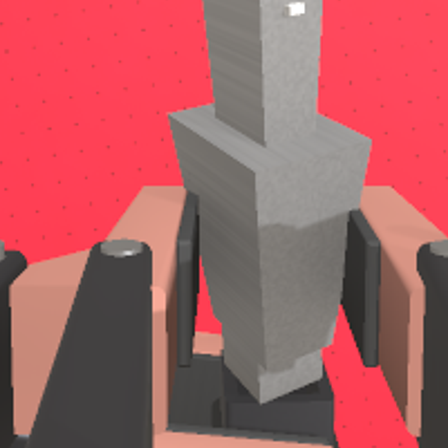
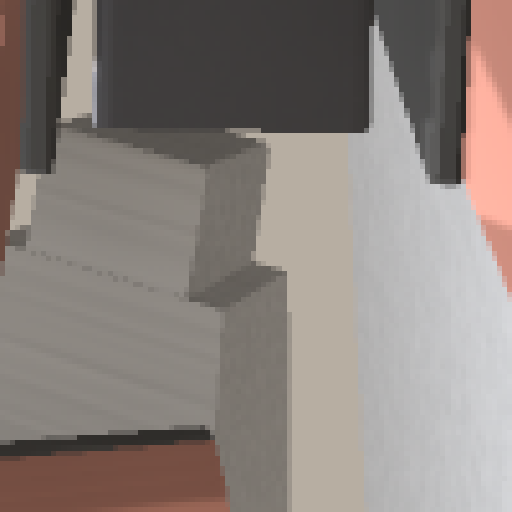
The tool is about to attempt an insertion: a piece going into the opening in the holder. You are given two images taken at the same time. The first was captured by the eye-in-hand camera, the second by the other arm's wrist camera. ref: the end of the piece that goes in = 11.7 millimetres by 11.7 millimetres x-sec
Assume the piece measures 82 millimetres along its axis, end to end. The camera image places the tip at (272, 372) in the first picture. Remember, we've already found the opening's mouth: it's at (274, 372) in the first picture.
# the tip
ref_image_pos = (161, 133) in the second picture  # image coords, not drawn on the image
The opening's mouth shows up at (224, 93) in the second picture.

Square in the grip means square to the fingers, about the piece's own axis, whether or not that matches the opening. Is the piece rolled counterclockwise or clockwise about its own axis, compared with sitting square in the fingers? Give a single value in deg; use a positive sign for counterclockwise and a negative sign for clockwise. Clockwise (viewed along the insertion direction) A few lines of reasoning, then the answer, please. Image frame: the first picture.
Across its tip, its midline runs from (242, 384) to (300, 360)
Square in the fingers, that would run from (238, 373) to (306, 371)
So it's rolled about 29° counterclockwise
Answer: 29
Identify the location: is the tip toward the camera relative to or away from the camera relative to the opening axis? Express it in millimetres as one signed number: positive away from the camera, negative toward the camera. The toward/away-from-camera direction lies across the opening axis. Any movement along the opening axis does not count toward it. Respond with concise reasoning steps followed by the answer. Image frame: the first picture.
The first picture: tip at (272, 372), opening at (274, 372)
The second picture: tip at (161, 133), opening at (224, 93)
Let g be the gap along the axis, d the offset away from the first picture's camera, and s the offset to the right in the first picture
s ≈ -0.4 mm
In the first picture it looks 0.1 mm out along the axis: 0.87 g + 0.49 d = 0.1
In the second picture it looks -4.2 mm across the axis (right is positive): 0.98 d - 0.18 s = -4.2
Solving: g = 2.6 mm, d = -4.4 mm
Answer: -4.4
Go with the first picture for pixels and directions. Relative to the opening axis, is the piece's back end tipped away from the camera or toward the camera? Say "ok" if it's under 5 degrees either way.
Toward
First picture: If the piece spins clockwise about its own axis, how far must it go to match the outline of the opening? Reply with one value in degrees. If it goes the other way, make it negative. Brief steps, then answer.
Across its tip, its midline runs from (242, 384) to (300, 360)
Matched to the opening, that would run from (238, 374) to (305, 369)
So it's rolled about 26° counterclockwise
Answer: 26
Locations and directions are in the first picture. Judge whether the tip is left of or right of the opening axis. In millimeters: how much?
0.4 mm left
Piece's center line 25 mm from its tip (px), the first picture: (267, 237)
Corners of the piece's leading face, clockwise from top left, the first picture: (226, 365), (282, 343), (319, 379), (260, 404)
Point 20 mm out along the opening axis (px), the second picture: (216, 387)
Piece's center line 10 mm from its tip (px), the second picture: (137, 282)
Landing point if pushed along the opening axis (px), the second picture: (162, 96)
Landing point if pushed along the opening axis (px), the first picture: (271, 386)
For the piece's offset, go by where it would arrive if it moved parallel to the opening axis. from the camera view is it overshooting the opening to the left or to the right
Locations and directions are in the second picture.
to the left
